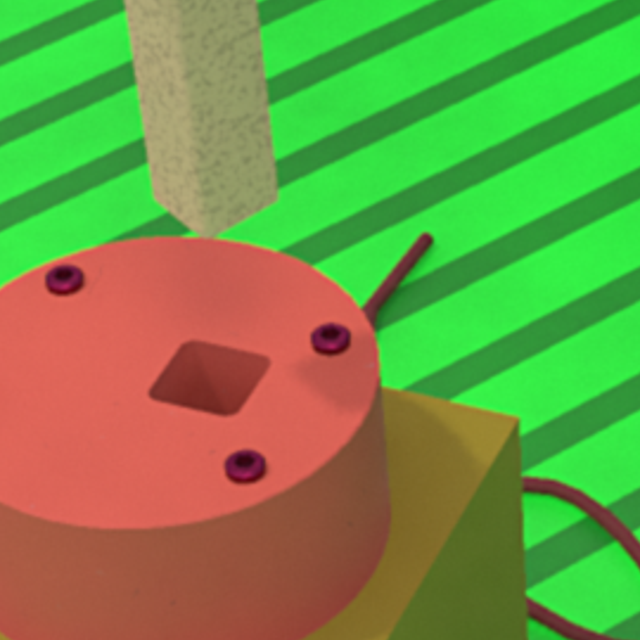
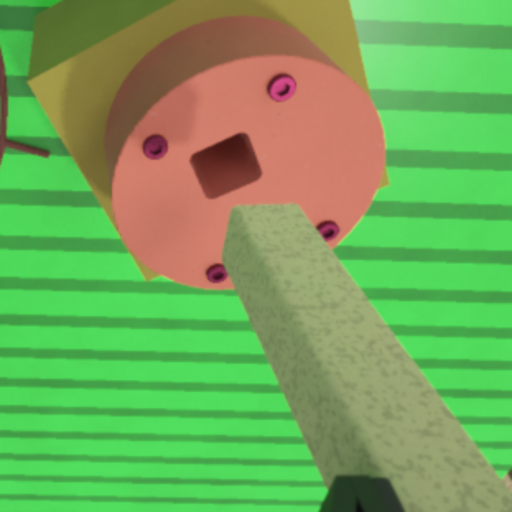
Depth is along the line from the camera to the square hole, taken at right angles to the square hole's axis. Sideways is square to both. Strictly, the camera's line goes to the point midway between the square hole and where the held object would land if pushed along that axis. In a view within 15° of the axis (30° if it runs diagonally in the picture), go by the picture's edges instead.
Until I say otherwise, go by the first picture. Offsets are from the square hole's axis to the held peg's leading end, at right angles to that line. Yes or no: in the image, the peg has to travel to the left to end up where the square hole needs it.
Yes

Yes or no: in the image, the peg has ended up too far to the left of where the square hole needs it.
No

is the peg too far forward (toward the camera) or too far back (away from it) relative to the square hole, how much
too far forward, 2.9 mm

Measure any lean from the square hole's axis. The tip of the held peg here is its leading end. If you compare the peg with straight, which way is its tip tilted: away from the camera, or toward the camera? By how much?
Away from the camera, 3 degrees

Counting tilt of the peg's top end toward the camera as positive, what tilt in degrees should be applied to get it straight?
-3°

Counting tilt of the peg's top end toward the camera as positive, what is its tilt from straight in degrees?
3°

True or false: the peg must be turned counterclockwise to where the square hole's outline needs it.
True
